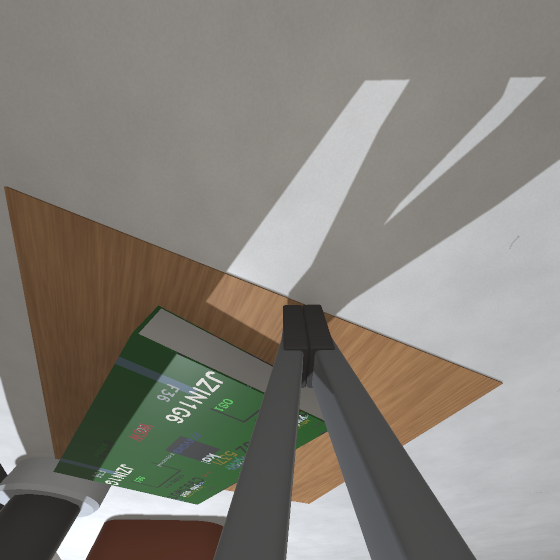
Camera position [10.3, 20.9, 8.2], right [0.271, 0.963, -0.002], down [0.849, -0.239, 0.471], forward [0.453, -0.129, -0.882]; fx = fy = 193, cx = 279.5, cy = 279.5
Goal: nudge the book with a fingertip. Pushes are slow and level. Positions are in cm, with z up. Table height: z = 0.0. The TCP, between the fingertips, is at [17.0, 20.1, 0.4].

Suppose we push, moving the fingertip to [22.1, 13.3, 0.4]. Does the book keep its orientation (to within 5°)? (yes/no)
yes
